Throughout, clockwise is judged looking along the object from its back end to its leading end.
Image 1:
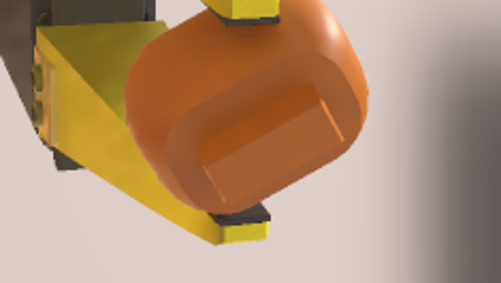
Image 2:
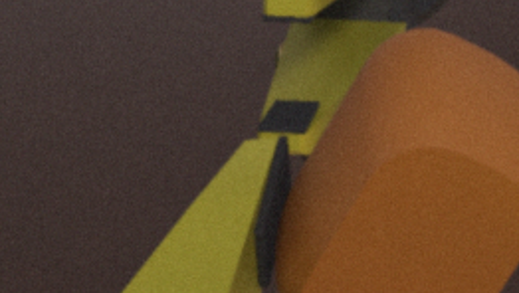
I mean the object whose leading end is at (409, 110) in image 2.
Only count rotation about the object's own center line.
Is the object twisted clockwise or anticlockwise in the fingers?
clockwise
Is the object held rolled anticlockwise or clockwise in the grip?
clockwise
